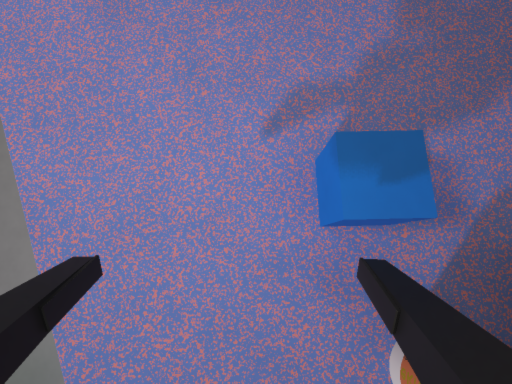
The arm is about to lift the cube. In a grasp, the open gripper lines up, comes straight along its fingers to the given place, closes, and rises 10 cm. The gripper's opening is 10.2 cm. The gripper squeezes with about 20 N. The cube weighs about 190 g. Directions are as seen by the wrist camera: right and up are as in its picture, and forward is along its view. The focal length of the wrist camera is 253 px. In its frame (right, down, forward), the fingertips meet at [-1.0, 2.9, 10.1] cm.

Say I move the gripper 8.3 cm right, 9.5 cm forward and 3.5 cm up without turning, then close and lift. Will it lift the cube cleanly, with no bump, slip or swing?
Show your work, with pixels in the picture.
Open fingertips: [283, 184] and [415, 185]
Their height above the table: 2.9 cm
Way in: clear.
The fingers overlap it by 3.8 cm from their tips.
Width at the pads: 5.9 cm
Once gripped, the pads press on it head-on.
Weight: about 190 g
Center of mass: [365, 184]
The pads can hold that.
Answer: Yes

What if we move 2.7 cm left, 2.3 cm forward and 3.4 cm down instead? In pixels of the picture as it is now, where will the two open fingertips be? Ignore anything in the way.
[74, 320] and [282, 322]

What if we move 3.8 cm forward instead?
[143, 244] and [329, 246]

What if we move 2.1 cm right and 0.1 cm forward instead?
[154, 263] and [407, 266]

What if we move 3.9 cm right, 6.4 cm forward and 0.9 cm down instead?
[222, 250] and [378, 251]
